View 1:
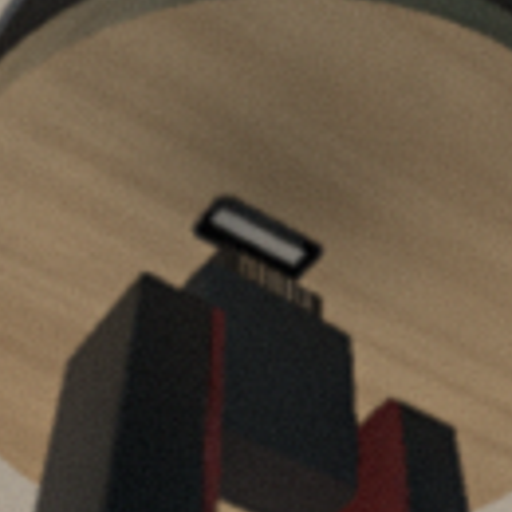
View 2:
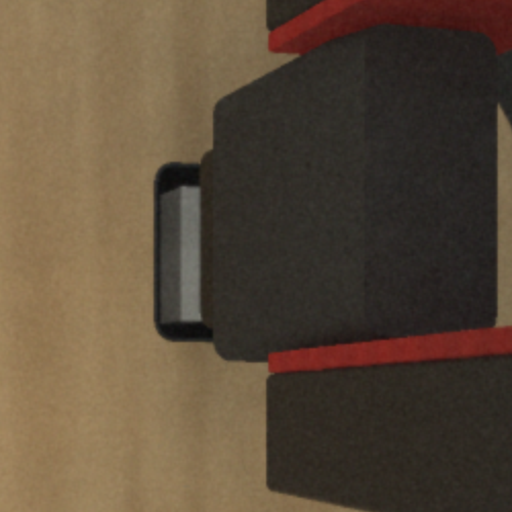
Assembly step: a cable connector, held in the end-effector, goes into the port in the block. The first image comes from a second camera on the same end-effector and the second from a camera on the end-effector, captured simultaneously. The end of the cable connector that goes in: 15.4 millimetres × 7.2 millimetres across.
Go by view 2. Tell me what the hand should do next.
It's lined up and straight, so guide it straight in.
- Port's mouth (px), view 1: (258, 240)
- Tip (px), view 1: (258, 288)
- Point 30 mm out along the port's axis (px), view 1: (258, 414)
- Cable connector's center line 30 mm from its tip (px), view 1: (257, 476)
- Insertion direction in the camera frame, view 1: [0.00, -0.63, 0.78]
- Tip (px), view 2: (237, 240)
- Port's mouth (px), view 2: (195, 252)
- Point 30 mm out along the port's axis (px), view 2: (359, 205)
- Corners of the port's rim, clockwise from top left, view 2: (158, 165), (233, 169), (233, 338), (157, 337)
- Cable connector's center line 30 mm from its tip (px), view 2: (426, 184)
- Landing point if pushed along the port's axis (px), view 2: (196, 252)
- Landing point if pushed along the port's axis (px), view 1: (258, 240)
